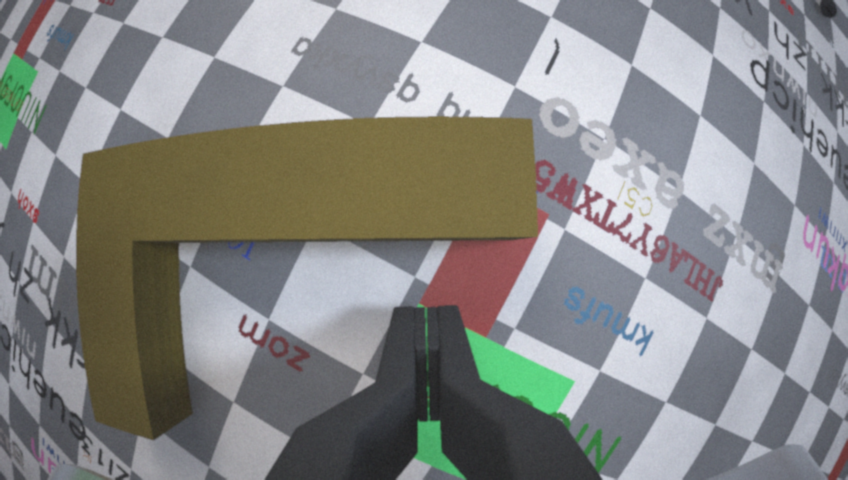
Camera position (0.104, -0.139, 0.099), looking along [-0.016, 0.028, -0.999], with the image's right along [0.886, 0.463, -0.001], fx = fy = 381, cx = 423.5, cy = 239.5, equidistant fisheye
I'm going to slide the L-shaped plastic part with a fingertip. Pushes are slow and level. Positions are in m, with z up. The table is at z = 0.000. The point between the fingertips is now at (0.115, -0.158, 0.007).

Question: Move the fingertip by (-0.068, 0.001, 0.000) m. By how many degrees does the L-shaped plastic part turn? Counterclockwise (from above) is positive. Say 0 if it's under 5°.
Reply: 13

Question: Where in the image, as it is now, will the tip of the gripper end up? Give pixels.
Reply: (205, 215)

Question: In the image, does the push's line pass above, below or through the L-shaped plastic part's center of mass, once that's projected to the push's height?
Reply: Above it
